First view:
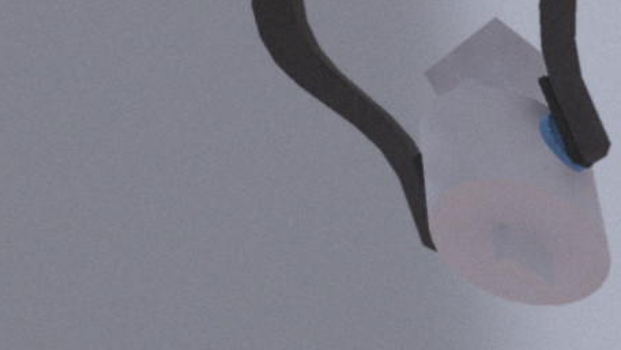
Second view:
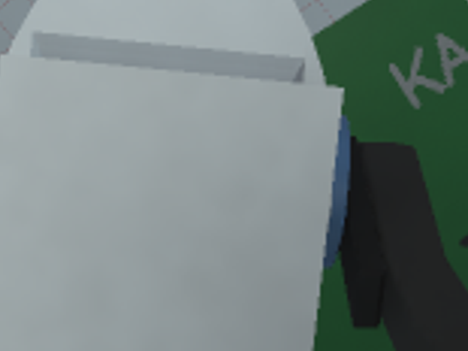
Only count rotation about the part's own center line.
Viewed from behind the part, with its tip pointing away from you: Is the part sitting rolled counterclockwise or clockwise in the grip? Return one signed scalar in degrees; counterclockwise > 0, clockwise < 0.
-5

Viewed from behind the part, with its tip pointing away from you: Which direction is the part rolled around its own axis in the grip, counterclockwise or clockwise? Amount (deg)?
Clockwise, 5°

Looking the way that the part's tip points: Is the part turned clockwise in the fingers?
Yes
